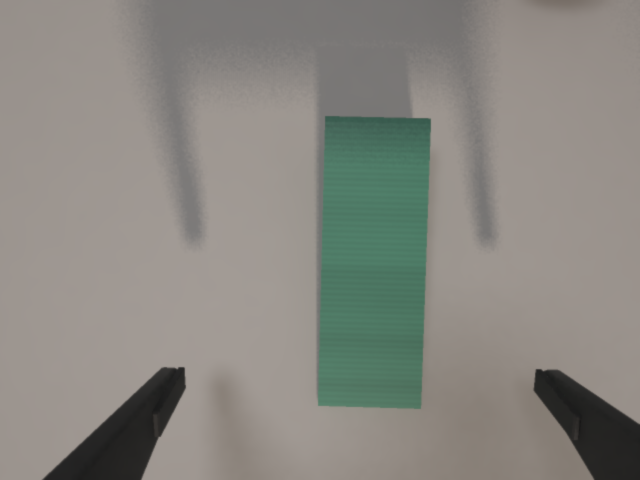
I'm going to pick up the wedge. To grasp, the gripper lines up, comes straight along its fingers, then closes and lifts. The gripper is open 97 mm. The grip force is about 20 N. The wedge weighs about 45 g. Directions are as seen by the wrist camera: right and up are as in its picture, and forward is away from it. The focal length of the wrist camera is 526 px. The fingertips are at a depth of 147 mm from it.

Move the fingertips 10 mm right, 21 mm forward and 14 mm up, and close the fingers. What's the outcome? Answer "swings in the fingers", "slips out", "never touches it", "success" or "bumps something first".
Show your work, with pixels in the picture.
Open fingertips: (234, 315) and (540, 317)
Their height above the table: 18 mm
Way in: clear.
Between the pads: nothing. They close 7 mm short of it.
Answer: never touches it
